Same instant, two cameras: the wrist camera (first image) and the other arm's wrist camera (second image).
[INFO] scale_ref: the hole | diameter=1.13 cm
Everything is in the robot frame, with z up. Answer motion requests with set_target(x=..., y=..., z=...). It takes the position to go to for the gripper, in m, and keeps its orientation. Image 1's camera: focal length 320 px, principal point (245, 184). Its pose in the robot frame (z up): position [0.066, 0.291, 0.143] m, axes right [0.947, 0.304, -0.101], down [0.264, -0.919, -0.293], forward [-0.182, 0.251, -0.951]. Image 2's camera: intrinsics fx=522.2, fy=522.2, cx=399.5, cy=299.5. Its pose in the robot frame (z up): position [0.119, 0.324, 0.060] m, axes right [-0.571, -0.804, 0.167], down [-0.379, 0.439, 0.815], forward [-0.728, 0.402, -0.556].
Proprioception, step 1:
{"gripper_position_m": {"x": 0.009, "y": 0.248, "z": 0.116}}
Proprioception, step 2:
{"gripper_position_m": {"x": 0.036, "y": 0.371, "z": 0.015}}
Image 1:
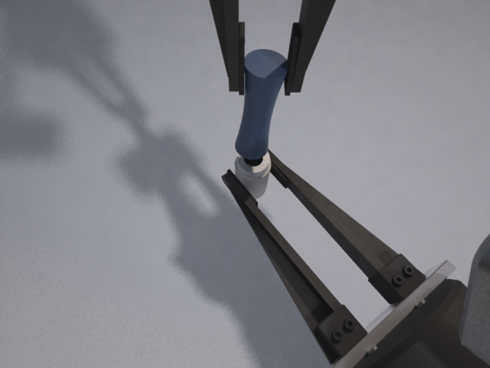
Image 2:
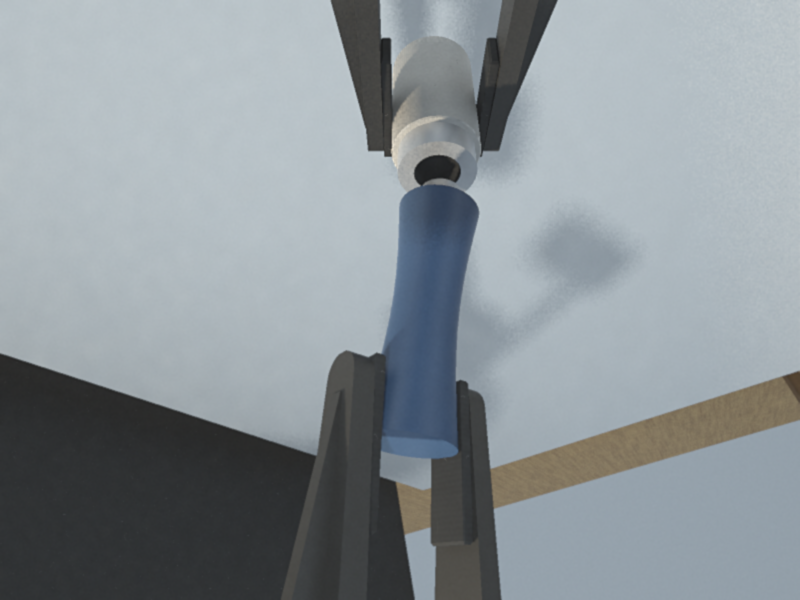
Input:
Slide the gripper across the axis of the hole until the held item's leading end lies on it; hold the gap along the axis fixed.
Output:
set_target(x=0.038, y=0.371, z=0.015)
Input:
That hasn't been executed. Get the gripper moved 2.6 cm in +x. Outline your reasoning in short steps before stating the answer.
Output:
Now at {"x": 0.036, "y": 0.371, "z": 0.015}
Move by {"x": 0.026, "y": 0.000, "z": 0.000}
x: 0.036 + 0.026 = 0.062
y: 0.371 + 0.000 = 0.371
z: 0.015 + 0.000 = 0.015
=> set_target(x=0.062, y=0.371, z=0.015)
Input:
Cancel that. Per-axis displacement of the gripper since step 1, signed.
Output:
{"x": 0.027, "y": 0.123, "z": -0.101}
